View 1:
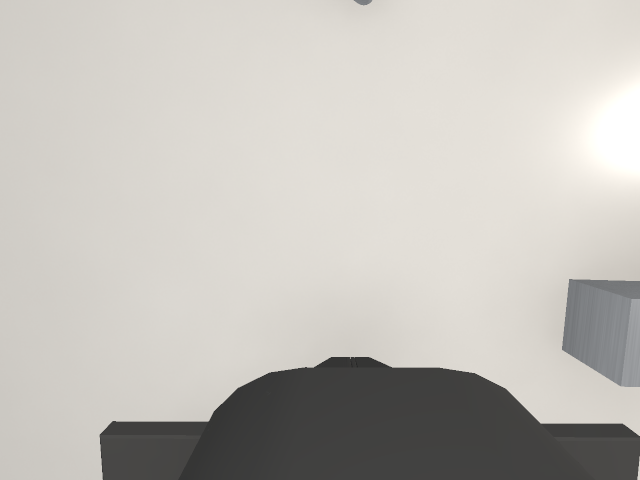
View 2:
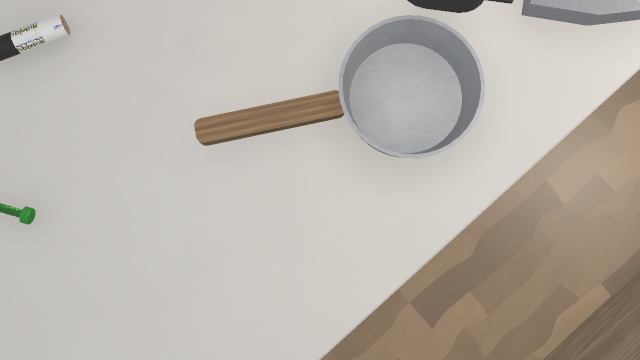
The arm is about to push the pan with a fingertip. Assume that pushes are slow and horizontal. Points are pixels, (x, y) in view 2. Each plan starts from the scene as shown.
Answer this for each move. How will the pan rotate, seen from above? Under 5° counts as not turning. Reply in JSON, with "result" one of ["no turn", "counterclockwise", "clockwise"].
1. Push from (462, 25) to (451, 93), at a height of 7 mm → {"result": "clockwise"}
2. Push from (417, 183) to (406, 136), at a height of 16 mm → {"result": "no turn"}
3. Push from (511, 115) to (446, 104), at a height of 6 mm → {"result": "no turn"}
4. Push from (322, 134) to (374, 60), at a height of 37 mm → {"result": "clockwise"}
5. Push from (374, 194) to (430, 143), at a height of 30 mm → {"result": "counterclockwise"}
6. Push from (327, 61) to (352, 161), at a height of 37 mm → {"result": "counterclockwise"}
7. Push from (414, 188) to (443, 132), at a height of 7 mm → {"result": "counterclockwise"}
